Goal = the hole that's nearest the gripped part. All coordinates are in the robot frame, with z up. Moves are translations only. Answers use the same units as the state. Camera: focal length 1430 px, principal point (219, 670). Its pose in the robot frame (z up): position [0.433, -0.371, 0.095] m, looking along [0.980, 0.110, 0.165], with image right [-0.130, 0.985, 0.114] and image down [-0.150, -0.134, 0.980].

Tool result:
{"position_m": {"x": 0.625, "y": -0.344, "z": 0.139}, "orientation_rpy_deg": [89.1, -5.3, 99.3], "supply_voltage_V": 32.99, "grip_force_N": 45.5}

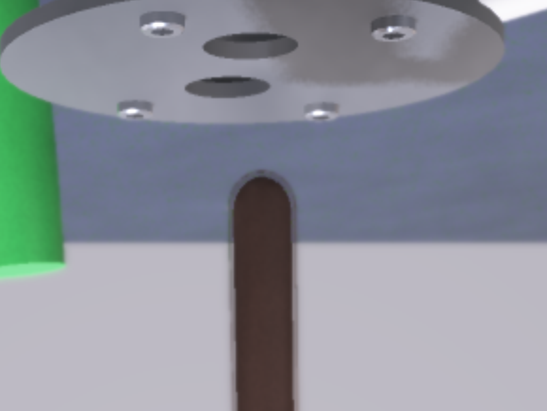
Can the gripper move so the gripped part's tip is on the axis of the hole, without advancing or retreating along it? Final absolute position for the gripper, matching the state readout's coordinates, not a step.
{"x": 0.626, "y": -0.345, "z": 0.139}
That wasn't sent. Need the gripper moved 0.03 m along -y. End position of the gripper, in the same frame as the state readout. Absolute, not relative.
{"x": 0.625, "y": -0.374, "z": 0.139}
